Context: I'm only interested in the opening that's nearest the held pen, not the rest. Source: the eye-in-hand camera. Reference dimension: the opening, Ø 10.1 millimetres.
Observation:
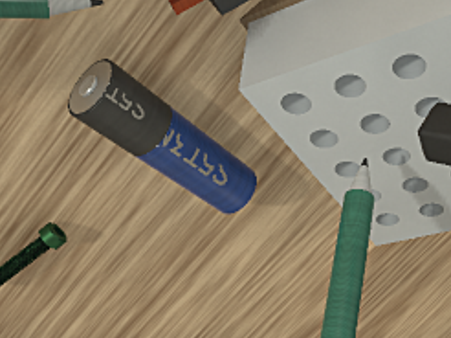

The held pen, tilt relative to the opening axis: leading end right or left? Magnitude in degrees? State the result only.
Right, 6°
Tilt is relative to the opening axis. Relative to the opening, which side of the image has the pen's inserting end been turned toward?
Right
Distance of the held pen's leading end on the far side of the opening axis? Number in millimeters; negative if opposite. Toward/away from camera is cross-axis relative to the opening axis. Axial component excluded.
-0.3
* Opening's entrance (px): (375, 124)
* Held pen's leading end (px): (365, 158)
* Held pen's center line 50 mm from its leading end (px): (343, 297)
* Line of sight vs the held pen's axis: 52°
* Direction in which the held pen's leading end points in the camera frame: [0.15, -0.87, 0.47]
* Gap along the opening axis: 14.7 mm
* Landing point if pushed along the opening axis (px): (366, 123)
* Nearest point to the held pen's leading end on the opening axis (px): (374, 159)
